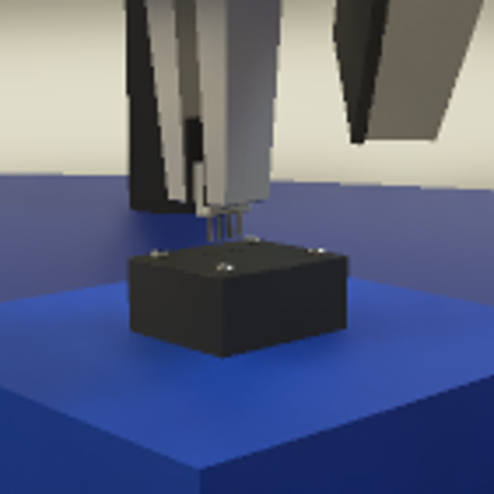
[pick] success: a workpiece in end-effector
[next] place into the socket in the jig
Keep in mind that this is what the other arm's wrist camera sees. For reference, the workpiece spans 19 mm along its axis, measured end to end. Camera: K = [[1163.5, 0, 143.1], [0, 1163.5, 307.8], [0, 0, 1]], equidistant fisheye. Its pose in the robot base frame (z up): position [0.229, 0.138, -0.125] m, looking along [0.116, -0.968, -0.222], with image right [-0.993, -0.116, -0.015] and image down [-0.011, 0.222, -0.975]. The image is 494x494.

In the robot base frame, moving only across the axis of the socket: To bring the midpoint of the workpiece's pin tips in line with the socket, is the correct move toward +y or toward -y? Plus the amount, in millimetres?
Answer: Can't tell exactly from this view: somewhere between 3.0 mm -y and 17.0 mm +y. I'd look again from closer, or from another side.
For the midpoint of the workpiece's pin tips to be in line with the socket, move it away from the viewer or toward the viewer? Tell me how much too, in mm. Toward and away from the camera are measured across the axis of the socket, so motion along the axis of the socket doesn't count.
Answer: Hard to tell from this view: probably between 11.0 mm toward and 9.0 mm away. I'd look again from closer, or from another side.
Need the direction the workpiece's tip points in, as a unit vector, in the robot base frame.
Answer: [-0.03, 0.03, -1.00]
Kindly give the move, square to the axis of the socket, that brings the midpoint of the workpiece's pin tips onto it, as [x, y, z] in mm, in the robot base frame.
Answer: [-0.1, 2.8, 0.0]
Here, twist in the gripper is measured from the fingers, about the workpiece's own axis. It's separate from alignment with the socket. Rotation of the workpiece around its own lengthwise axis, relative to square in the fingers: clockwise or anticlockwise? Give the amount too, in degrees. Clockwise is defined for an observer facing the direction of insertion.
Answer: Can't tell exactly from this view: probably between 13.0 deg clockwise and 22.0 deg anticlockwise. A closer look or another angle would help.
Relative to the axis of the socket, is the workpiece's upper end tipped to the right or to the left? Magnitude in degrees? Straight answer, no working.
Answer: 1.8 deg left
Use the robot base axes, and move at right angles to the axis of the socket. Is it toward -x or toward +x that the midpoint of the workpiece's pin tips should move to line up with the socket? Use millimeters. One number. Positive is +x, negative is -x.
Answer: -0.1
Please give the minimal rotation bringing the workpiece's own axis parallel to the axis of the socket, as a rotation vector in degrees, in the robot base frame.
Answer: [-2, -2, 0]
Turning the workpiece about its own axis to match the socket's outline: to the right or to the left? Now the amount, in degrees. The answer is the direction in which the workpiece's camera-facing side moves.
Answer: Hard to tell from this view: probably between 22.0 deg left and 12.0 deg right. A closer look or another angle would help.
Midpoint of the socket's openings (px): x=224, y=252
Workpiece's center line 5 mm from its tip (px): x=224, y=219
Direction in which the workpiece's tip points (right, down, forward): [0.04, 0.98, 0.19]
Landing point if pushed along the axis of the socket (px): x=224, y=250
